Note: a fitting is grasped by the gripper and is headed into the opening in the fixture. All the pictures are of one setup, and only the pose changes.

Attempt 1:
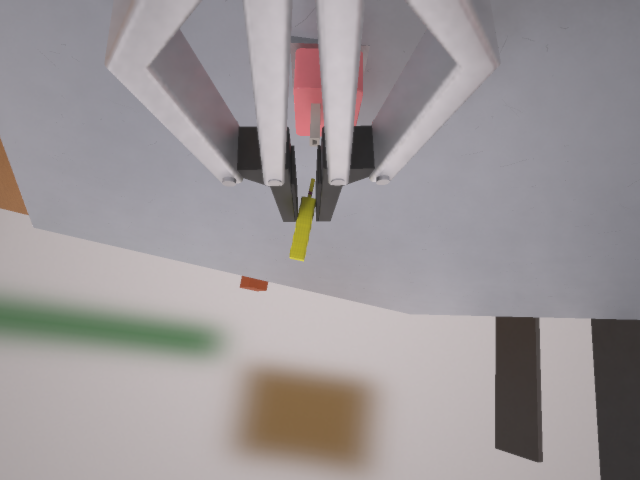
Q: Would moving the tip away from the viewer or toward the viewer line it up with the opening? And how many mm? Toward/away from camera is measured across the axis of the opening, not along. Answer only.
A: Away, 3.5 mm
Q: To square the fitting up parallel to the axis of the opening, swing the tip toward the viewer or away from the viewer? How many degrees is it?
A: Away, 5°

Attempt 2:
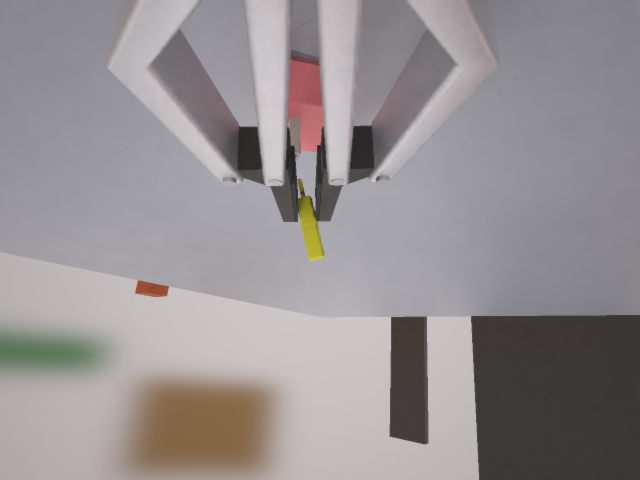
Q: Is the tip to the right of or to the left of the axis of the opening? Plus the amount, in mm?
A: Right, 2.5 mm
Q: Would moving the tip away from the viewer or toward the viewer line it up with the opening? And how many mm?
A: Away, 0.8 mm
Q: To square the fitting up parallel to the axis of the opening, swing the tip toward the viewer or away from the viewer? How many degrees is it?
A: Away, 2°

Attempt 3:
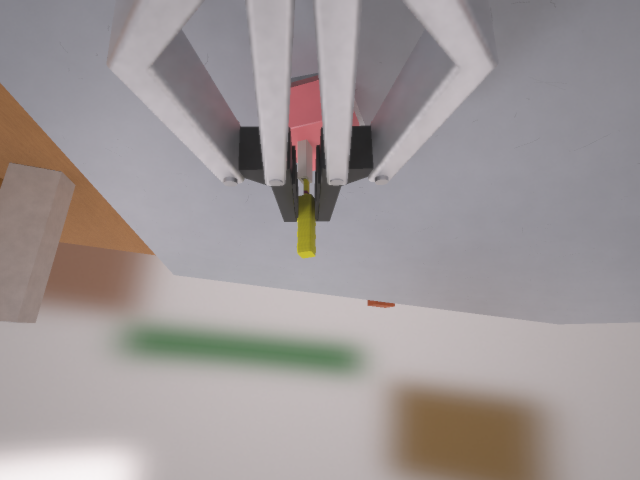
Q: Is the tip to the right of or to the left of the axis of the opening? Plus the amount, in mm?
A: Right, 1.0 mm
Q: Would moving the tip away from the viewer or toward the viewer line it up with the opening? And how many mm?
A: Toward, 0.4 mm
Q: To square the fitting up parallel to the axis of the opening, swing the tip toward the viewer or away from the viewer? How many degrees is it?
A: Toward, 8°

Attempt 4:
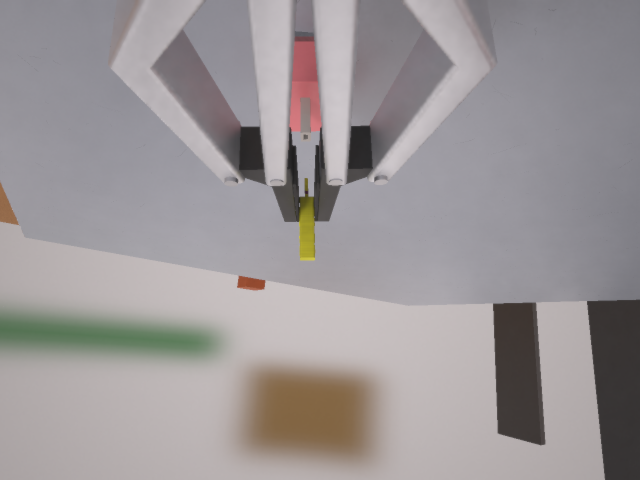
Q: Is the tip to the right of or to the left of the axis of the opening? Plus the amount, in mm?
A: 0.0 mm
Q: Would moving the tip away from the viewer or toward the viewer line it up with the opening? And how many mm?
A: 0.0 mm
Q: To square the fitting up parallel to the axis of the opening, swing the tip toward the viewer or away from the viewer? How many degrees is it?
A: 0°

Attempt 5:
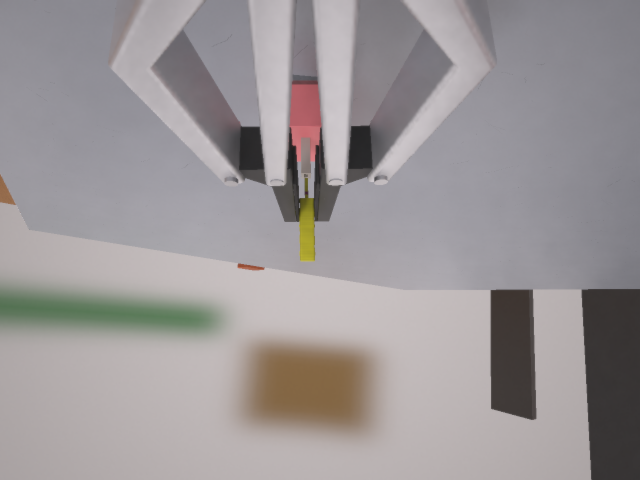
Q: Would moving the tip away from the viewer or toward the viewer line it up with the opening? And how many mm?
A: Away, 16.2 mm
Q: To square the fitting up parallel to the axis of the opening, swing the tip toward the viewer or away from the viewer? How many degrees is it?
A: Away, 4°

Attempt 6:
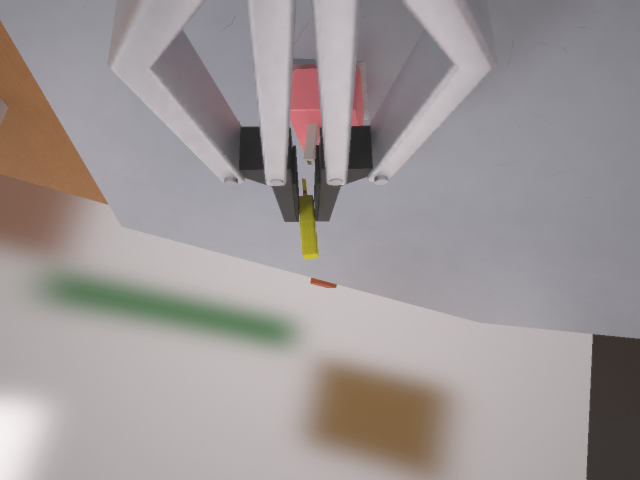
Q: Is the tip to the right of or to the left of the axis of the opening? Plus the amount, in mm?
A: Left, 1.6 mm
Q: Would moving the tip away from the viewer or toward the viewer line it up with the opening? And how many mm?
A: Away, 3.3 mm
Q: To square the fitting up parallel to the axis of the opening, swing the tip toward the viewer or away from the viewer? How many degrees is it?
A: Toward, 8°

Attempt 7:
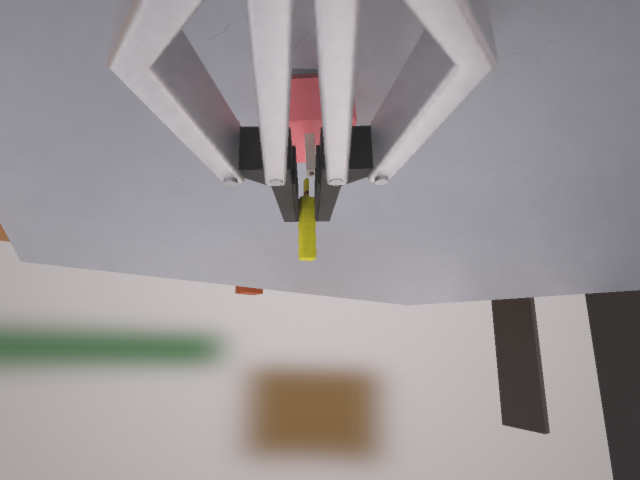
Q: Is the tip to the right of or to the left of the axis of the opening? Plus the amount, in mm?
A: Left, 3.0 mm
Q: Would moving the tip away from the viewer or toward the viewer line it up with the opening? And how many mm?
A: Away, 3.4 mm
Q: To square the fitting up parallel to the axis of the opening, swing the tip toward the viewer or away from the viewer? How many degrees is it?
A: 0°
